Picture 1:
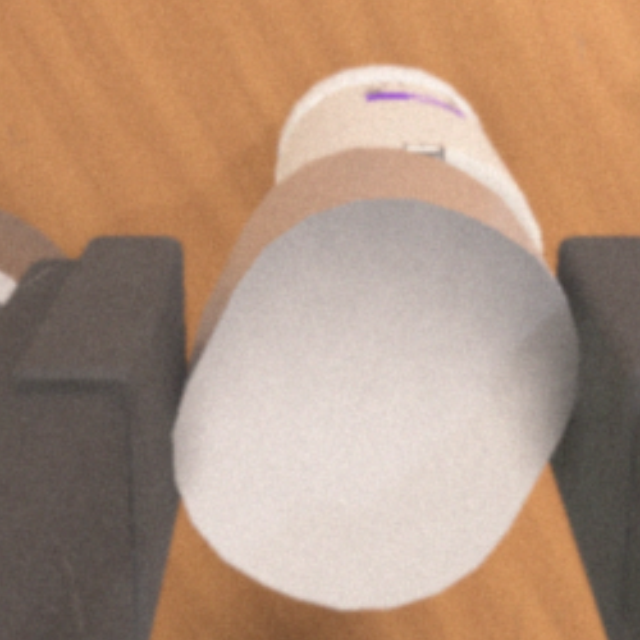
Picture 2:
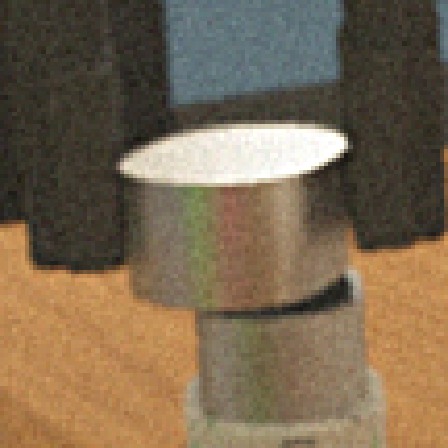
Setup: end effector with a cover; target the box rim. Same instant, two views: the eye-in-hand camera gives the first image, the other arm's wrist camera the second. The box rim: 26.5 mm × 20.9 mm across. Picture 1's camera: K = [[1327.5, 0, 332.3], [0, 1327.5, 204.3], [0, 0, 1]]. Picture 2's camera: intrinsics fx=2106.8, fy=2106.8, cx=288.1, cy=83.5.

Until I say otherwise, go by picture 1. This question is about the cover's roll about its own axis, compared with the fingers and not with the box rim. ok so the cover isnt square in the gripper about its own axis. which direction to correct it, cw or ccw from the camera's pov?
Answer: ccw
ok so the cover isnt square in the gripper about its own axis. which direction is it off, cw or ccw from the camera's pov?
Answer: cw
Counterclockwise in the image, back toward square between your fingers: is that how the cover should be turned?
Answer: Yes
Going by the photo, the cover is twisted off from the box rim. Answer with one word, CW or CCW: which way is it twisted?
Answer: CW
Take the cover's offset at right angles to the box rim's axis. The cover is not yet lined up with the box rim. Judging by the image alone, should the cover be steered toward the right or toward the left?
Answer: Toward the right
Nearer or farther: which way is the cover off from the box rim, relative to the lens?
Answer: Nearer
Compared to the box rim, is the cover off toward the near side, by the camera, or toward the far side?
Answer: Toward the near side, 4 mm.
